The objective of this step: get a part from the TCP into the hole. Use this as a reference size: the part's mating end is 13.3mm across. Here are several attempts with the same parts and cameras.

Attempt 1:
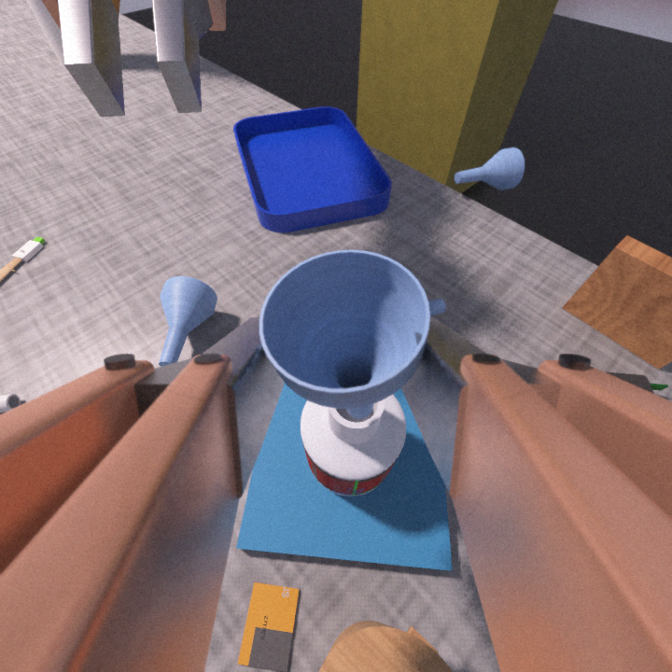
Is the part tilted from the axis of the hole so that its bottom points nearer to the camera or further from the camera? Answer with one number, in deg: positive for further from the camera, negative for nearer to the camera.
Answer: 3.7

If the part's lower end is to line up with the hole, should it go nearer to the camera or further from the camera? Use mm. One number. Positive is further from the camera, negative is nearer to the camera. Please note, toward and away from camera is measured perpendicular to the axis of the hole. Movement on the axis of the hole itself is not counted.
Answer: 7.3
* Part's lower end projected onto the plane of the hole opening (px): (357, 417)
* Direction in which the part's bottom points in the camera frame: [0.12, 0.51, 0.85]

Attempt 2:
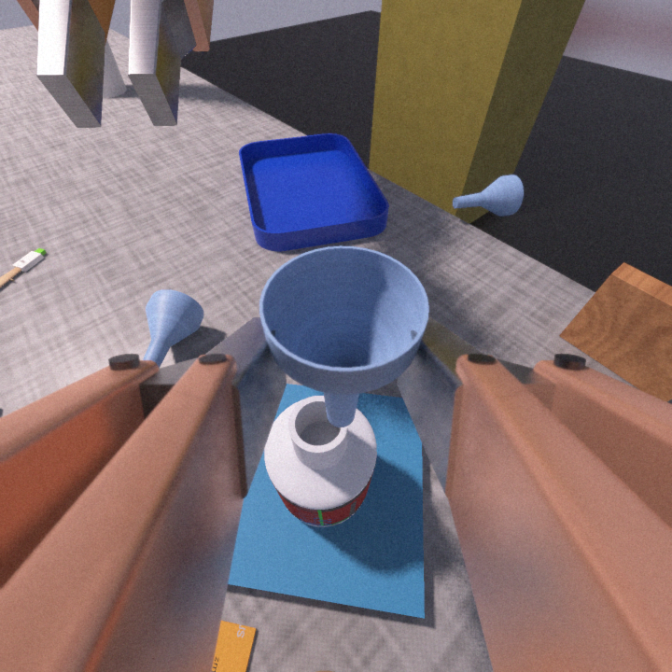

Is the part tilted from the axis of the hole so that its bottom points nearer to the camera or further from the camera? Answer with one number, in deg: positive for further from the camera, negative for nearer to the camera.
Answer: 0.0

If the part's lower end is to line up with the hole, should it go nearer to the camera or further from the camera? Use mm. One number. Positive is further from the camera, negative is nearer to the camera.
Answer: 1.5
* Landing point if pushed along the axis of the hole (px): (340, 425)
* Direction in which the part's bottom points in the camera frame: [0.00, 0.61, 0.79]

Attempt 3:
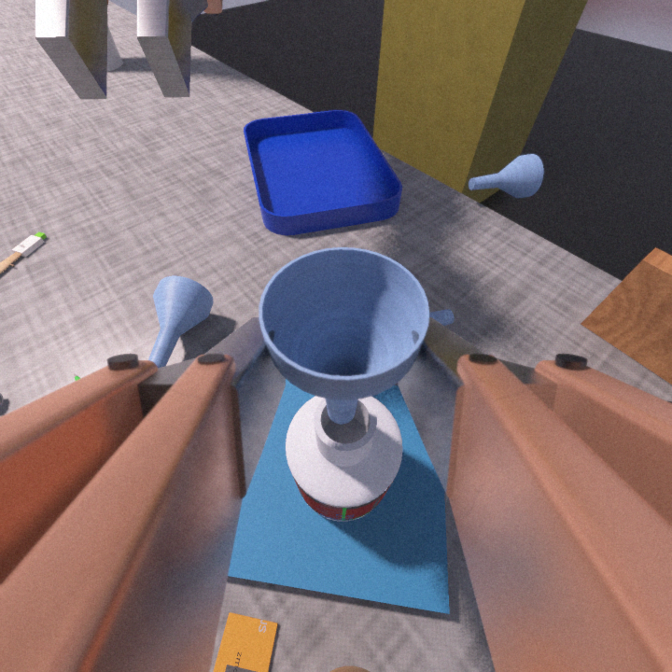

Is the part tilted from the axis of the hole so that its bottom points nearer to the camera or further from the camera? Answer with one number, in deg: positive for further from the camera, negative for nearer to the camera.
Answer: 0.0

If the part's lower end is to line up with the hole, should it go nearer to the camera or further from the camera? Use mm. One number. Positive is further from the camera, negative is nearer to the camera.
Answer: -2.3
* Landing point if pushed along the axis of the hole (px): (341, 413)
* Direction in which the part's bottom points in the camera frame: [0.00, 0.57, 0.82]

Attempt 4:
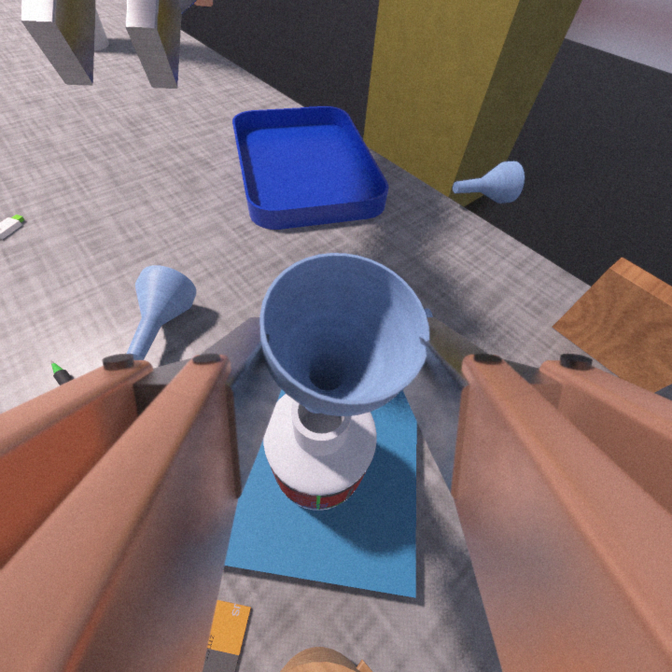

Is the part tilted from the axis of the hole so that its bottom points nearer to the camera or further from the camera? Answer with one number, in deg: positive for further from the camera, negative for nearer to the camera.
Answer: 6.8

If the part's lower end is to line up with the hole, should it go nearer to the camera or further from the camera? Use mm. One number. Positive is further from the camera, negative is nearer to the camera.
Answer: -2.0
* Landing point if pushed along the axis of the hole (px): (316, 405)
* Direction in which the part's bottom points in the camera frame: [-0.16, 0.45, 0.88]

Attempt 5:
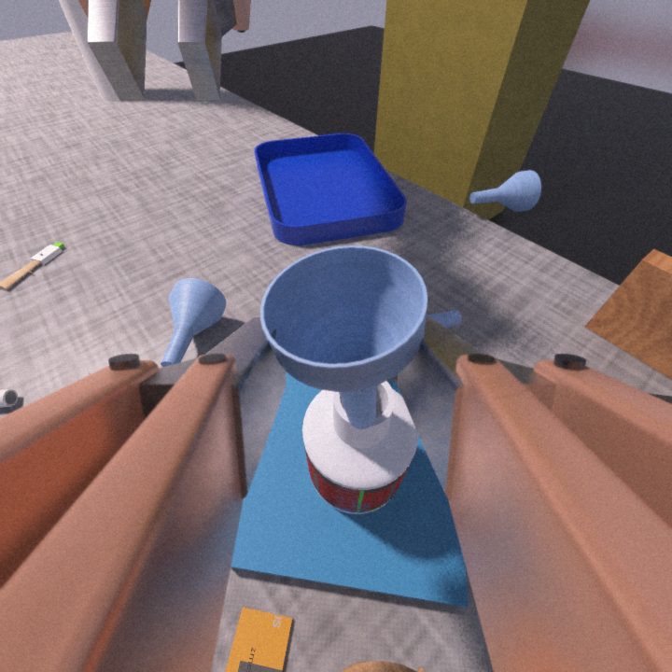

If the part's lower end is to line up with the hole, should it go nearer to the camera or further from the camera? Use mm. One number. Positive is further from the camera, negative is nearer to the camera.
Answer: 8.4
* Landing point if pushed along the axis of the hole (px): (361, 416)
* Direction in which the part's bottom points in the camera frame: [0.13, 0.62, 0.77]
